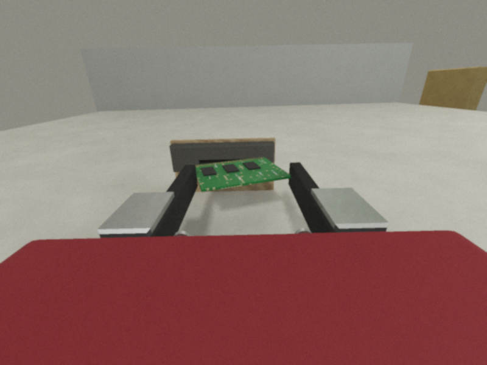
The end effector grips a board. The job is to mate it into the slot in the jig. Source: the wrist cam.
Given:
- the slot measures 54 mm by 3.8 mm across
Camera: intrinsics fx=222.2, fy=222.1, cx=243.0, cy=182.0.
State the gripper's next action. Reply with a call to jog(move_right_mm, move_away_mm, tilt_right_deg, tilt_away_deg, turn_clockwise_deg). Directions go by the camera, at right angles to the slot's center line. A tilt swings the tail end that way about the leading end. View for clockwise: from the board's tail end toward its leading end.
jog(1.9, 6.3, -17, 4, 0)
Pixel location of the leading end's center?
(229, 162)
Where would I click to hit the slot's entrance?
(232, 161)
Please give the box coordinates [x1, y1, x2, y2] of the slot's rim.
[198, 158, 266, 164]
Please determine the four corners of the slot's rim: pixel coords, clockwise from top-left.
(198, 160), (266, 158), (266, 162), (199, 164)
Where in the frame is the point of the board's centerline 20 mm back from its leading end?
(238, 171)
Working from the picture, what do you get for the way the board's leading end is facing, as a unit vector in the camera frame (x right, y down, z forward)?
[-0.31, -0.36, 0.88]
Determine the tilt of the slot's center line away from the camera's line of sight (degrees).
18
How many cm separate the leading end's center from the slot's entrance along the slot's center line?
Hard to tell from this far: about 1.30 to 3.20 cm. A closer look would help.
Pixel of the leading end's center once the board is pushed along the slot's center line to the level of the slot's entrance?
(231, 153)
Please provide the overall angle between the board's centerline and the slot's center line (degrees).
18
